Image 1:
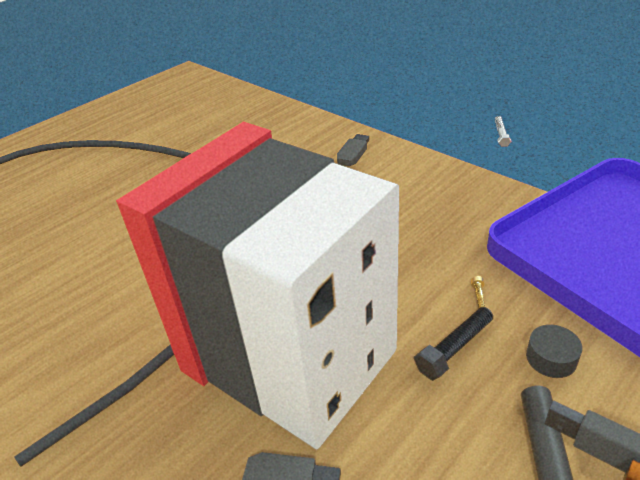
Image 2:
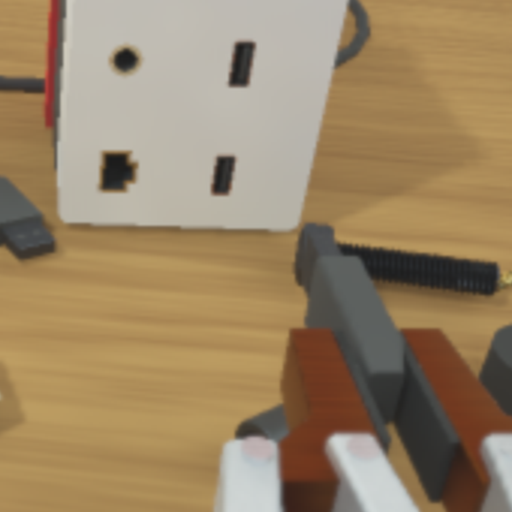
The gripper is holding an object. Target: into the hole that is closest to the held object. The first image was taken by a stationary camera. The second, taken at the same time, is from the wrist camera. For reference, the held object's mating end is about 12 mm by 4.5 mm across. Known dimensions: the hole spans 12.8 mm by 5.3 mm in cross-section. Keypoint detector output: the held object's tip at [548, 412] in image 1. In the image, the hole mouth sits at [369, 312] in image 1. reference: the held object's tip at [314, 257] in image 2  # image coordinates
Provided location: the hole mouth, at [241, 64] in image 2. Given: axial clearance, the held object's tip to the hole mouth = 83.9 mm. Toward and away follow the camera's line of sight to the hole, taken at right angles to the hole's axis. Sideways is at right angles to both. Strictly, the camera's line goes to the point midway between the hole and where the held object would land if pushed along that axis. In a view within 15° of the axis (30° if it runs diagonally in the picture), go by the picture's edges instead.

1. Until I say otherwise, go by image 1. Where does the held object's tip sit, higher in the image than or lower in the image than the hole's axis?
lower
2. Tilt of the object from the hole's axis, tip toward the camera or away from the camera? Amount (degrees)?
0.0°
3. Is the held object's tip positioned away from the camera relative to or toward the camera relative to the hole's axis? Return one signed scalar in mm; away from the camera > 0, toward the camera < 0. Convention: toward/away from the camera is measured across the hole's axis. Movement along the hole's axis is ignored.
+7.0
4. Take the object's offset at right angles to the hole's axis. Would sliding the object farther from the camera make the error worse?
Yes
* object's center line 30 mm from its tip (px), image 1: [630, 452]
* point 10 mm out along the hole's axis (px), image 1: [387, 321]
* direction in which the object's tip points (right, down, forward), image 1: [-0.80, -0.34, 0.50]
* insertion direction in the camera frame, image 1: [-0.80, -0.34, 0.50]
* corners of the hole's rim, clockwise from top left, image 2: [235, 42], [255, 42], [247, 86], [228, 86]
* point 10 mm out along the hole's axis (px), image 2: [248, 78]
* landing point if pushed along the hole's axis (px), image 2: [238, 93]
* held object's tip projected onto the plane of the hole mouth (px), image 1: [369, 324]
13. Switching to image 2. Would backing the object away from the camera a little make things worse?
Yes
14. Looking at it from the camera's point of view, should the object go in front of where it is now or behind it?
front
